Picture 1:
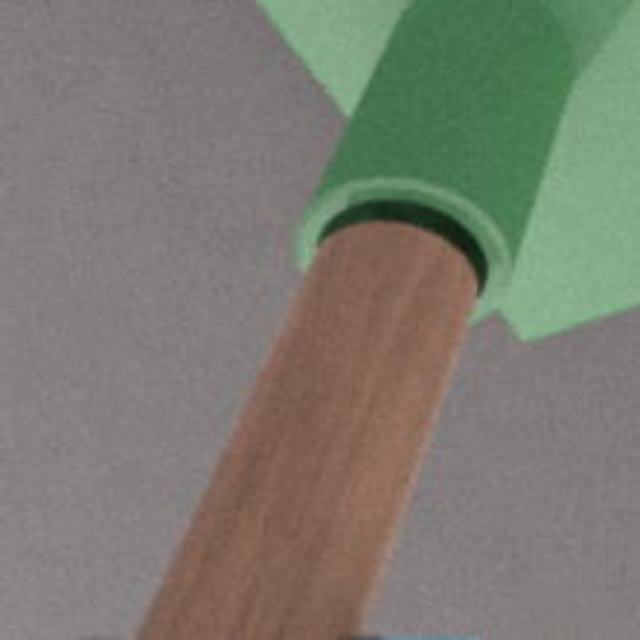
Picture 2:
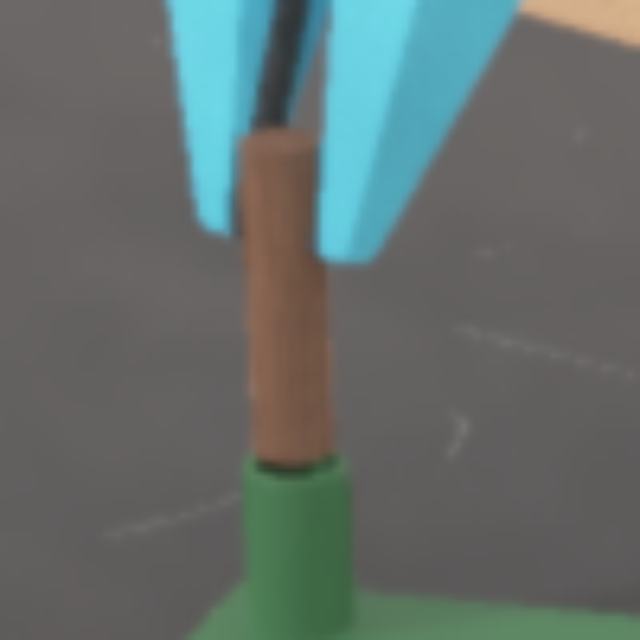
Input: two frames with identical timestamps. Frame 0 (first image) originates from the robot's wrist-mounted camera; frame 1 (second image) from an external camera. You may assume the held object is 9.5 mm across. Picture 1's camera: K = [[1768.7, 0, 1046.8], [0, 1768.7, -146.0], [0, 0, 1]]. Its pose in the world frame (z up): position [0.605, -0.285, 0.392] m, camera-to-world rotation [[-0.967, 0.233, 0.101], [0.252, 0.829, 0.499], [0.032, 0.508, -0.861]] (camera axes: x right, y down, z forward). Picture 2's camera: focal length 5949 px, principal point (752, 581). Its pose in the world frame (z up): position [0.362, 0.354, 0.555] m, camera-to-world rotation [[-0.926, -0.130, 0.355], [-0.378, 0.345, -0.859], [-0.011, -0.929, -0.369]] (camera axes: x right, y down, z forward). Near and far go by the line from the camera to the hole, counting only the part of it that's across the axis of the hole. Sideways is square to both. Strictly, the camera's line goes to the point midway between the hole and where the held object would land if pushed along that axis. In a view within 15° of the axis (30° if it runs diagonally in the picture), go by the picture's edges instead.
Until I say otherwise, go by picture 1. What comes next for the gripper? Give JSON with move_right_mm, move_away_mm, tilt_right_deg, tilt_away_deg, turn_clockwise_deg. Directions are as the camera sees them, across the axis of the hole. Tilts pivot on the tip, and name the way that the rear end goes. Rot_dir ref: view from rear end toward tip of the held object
{"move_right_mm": 0.0, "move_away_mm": 0.0, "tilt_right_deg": 0, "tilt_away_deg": 0, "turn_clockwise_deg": 0}
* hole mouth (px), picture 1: (402, 263)
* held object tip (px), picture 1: (394, 283)
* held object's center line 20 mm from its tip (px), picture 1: (273, 581)
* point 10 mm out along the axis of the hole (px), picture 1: (350, 394)
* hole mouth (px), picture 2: (295, 462)
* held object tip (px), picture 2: (295, 448)
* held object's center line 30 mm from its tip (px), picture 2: (283, 201)
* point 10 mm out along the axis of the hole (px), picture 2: (292, 380)
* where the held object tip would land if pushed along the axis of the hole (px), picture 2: (295, 462)
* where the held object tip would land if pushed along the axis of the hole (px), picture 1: (402, 263)
